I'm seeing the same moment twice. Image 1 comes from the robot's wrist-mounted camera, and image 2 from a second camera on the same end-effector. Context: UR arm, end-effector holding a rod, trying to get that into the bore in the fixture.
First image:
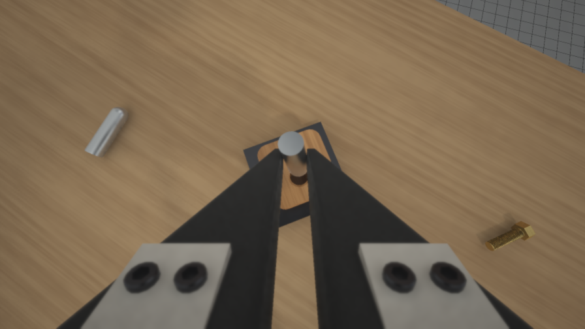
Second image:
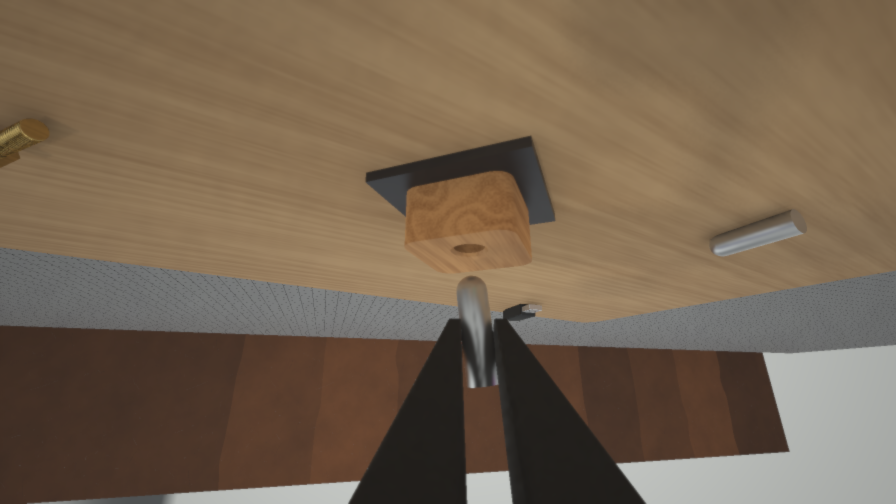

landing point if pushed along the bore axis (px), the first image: (298, 172)
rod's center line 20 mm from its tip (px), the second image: (477, 335)
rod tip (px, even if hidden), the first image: (299, 169)
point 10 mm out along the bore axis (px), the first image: (299, 172)
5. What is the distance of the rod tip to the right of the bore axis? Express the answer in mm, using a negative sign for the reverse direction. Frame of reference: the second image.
0
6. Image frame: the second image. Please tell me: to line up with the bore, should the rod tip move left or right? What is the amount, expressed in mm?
0 mm
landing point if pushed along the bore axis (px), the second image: (469, 252)
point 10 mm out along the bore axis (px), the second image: (469, 278)
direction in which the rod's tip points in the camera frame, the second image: [-0.11, -0.97, 0.24]
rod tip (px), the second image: (470, 276)
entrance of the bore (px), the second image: (469, 250)
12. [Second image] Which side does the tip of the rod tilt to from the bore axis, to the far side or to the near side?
near side
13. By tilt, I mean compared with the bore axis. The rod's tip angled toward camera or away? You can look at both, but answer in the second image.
toward
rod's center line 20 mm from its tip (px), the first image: (295, 156)
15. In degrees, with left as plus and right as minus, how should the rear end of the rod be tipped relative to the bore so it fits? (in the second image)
+6°
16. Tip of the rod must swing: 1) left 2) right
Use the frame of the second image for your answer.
2
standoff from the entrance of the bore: 9 mm
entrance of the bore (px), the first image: (299, 175)
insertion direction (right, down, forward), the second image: [0.00, -0.94, 0.35]
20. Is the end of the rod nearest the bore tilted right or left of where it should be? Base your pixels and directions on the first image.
right
